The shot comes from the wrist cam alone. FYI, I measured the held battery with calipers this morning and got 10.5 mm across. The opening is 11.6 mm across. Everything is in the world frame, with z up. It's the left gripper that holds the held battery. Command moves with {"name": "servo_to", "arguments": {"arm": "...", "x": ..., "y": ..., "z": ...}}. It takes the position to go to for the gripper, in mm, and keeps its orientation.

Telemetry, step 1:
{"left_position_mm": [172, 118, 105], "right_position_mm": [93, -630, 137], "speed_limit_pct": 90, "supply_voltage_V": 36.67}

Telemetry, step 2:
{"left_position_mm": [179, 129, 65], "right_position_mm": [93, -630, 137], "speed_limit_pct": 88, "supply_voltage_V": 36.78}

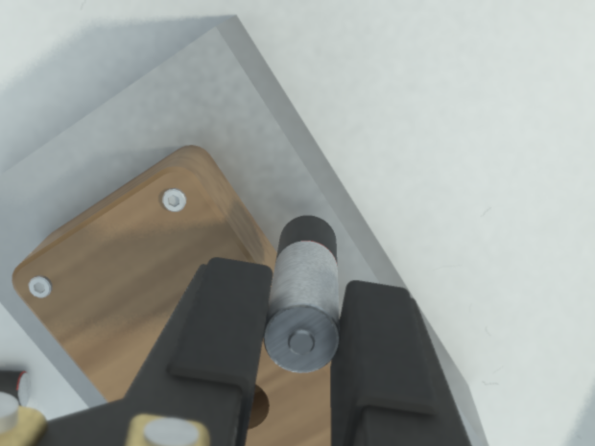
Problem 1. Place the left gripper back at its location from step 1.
{"name": "servo_to", "arguments": {"arm": "left", "x": 172, "y": 118, "z": 105}}

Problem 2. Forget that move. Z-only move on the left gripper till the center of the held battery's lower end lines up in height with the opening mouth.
{"name": "servo_to", "arguments": {"arm": "left", "x": 179, "y": 129, "z": 63}}
